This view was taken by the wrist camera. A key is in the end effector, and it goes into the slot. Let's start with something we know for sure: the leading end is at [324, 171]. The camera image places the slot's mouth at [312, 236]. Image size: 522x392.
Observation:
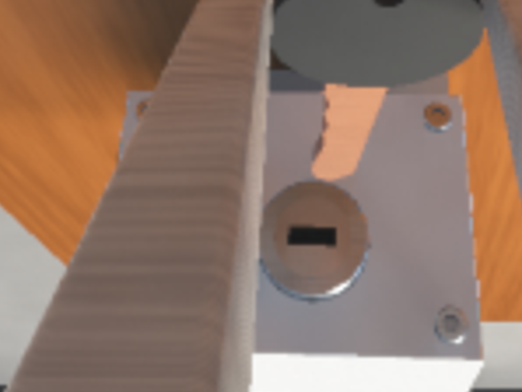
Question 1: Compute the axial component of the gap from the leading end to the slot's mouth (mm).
28.2 mm

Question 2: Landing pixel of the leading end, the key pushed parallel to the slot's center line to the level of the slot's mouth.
[329, 224]

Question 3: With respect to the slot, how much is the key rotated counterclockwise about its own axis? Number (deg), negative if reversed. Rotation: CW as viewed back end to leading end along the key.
2

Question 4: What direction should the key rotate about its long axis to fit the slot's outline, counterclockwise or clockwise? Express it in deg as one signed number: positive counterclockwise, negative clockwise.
-2

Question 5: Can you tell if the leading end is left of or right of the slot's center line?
Right

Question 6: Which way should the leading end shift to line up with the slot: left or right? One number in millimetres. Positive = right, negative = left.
-3.4

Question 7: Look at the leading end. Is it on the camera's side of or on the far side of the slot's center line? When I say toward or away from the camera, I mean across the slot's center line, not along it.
Far side

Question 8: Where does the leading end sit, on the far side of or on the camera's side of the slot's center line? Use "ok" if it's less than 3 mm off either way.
ok

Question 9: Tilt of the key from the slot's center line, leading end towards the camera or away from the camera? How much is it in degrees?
Towards, 3°
